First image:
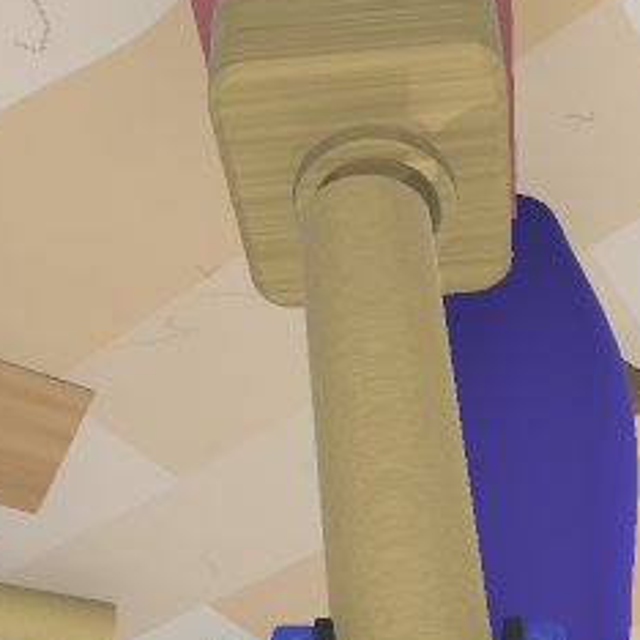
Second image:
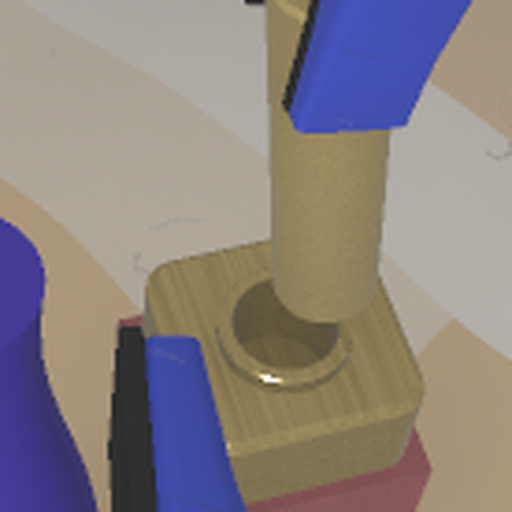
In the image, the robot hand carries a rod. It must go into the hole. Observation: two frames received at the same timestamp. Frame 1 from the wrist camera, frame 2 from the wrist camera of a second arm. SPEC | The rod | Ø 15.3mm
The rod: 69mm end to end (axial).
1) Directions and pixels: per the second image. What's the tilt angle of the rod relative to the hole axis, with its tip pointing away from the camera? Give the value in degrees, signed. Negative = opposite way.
6

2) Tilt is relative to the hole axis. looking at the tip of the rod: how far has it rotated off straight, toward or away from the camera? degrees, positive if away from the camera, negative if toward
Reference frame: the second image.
+6°

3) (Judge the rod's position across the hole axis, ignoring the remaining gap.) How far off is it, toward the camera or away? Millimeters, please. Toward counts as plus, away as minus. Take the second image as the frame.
-3.5 mm

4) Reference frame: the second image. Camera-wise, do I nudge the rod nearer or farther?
nearer

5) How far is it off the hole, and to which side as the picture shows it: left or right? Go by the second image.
4.3 mm to the right

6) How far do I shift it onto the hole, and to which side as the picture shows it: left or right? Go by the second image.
4.3 mm to the left

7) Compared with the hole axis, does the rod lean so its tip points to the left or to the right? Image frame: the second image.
Right

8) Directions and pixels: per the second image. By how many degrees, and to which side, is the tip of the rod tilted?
5° to the right

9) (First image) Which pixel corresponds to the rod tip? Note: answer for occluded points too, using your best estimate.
(364, 222)

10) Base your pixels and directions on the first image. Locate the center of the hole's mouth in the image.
(376, 214)

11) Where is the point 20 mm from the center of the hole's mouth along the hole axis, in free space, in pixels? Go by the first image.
(381, 328)

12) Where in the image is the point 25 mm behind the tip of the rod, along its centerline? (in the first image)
(384, 396)

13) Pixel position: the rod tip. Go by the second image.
(324, 278)

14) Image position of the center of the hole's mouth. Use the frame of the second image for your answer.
(286, 323)

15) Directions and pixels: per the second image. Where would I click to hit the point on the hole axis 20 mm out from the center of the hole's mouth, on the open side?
(301, 245)

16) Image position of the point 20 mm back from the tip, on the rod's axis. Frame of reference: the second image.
(327, 205)

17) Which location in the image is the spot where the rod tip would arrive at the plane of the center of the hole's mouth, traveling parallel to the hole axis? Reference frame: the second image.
(318, 309)

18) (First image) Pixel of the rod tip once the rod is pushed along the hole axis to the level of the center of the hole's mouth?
(362, 177)

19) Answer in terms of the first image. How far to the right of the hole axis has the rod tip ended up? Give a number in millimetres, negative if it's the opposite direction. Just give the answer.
-1.5

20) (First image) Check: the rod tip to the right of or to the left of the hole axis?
Left
